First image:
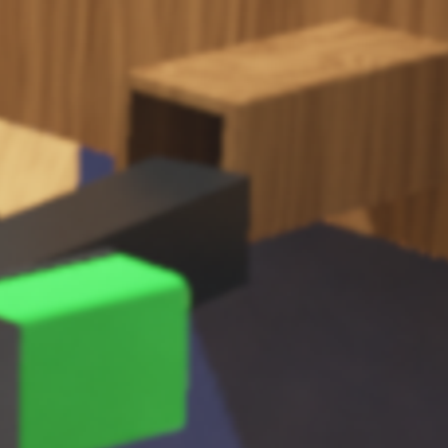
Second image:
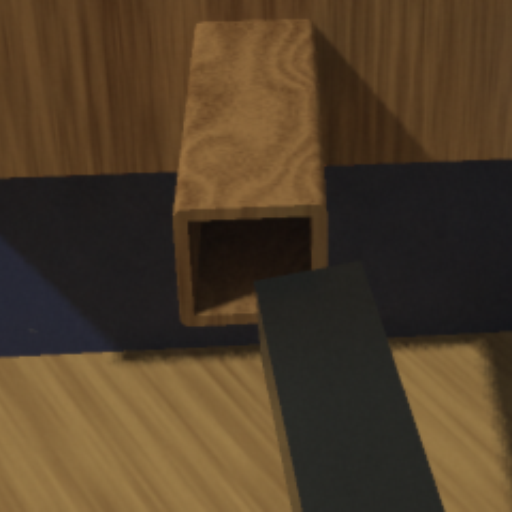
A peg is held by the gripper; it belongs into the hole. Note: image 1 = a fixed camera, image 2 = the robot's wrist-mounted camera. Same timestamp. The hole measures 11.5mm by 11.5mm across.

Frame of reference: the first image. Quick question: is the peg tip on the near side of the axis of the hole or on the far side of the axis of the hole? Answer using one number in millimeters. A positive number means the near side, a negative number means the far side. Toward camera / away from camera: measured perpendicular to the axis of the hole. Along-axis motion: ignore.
3.2

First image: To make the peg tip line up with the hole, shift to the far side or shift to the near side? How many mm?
Far side, 3.2 mm

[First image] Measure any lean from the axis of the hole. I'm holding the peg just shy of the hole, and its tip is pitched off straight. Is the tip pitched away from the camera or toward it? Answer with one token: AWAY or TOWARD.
AWAY

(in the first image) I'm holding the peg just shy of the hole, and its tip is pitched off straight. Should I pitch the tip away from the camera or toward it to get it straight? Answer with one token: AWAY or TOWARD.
TOWARD

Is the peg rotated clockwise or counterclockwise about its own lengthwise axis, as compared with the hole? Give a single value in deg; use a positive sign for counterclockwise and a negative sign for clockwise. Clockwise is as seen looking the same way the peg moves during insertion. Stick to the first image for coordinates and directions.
3

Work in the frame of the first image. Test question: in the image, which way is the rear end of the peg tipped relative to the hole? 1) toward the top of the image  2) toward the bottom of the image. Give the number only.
2
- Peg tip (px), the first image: [201, 219]
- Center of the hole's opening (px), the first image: [173, 160]
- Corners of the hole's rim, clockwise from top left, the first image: [129, 87], [226, 114], [218, 235], [122, 204]
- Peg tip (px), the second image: [310, 311]
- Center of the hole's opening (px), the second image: [252, 266]
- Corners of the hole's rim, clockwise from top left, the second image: [187, 221], [312, 215], [313, 310], [193, 315]
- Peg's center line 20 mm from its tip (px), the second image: [357, 488]
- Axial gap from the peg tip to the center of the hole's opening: 2.2 mm
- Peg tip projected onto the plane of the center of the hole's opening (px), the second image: [310, 295]
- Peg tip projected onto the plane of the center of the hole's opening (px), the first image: [216, 215]
